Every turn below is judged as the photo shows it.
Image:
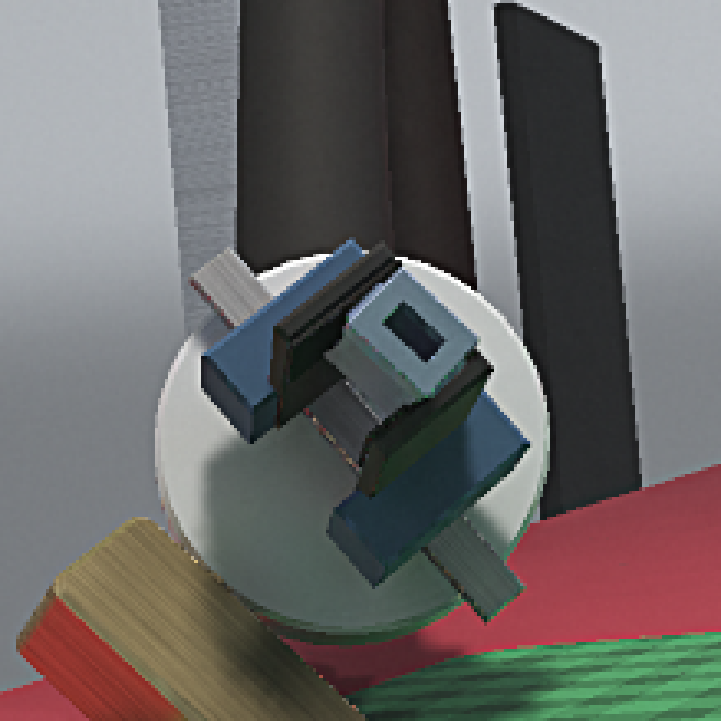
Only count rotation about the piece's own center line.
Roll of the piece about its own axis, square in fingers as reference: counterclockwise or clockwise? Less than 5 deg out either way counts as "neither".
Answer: counterclockwise
